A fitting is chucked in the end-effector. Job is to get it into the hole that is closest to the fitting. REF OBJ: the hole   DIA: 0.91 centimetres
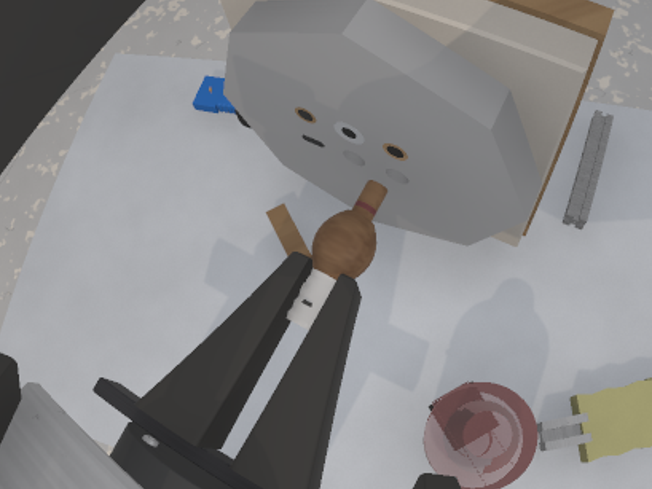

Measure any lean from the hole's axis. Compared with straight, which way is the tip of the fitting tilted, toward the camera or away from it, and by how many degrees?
Toward the camera, 7°
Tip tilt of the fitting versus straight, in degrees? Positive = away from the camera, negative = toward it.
-7°
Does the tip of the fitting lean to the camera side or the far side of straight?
It leans to the camera side, by 7°.
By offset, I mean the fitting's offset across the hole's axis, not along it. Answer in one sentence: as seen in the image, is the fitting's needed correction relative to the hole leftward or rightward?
Its needed correction is rightward.
